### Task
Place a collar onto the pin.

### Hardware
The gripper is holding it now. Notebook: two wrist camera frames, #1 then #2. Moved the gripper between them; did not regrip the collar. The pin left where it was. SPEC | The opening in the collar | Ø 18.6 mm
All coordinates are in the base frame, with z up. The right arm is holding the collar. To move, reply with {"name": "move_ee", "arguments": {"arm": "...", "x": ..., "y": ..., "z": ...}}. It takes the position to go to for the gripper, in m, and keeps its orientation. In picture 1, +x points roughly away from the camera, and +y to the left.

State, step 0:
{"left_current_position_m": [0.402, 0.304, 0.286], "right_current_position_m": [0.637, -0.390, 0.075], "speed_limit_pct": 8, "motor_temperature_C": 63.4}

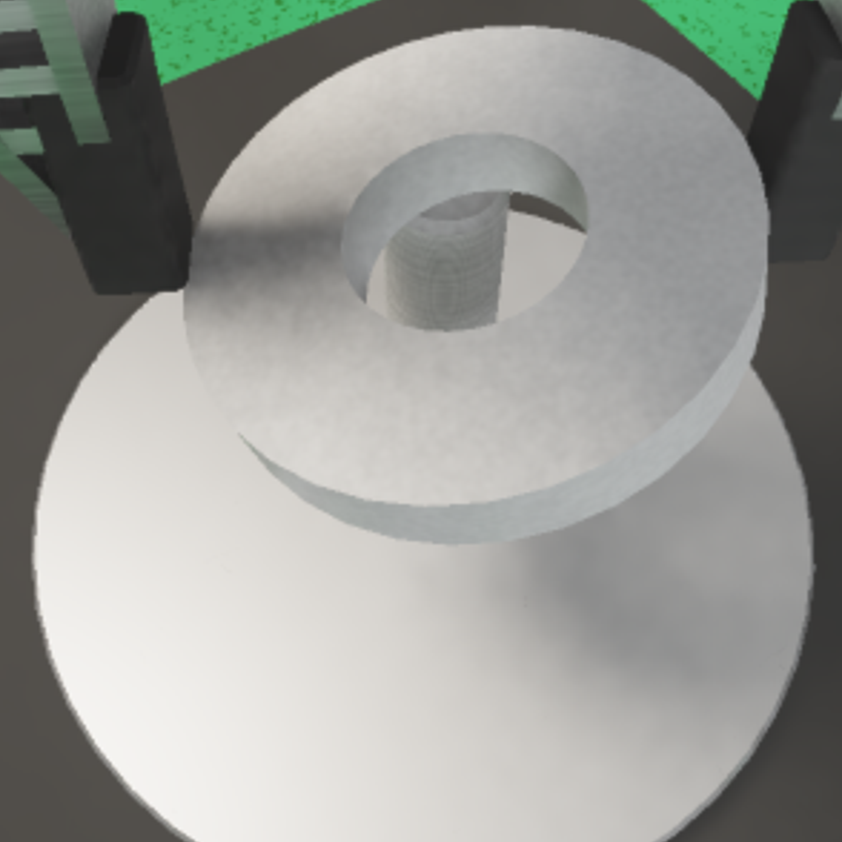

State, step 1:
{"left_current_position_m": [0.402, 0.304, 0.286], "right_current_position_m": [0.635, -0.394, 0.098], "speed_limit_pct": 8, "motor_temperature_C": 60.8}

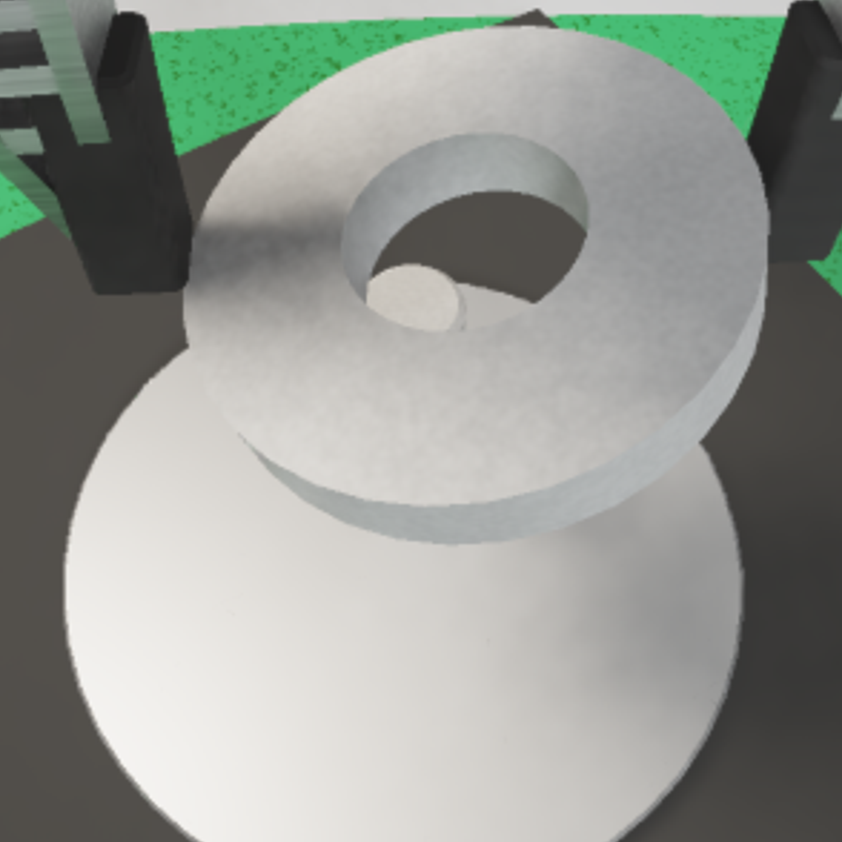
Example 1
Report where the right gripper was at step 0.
[0.637, -0.390, 0.075]
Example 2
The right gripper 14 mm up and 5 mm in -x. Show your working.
Now at [0.635, -0.394, 0.098]
Move by [-0.005, 0.000, 0.014]
x: 0.635 - 0.005 = 0.630
y: -0.394 + 0.000 = -0.394
z: 0.098 + 0.014 = 0.112
Answer: {"name": "move_ee", "arguments": {"arm": "right", "x": 0.630, "y": -0.394, "z": 0.112}}
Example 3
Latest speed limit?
8%
